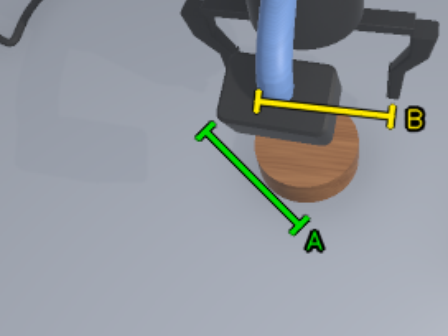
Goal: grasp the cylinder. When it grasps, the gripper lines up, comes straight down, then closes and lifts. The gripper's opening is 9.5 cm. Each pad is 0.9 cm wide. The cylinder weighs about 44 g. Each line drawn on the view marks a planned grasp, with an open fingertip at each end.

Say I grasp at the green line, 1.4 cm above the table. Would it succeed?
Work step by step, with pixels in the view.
Open fingertips: (205, 131) and (299, 225)
Way in: clear.
Between the pads: nothing. They close 0.2 cm to the side of it.
Answer: No.
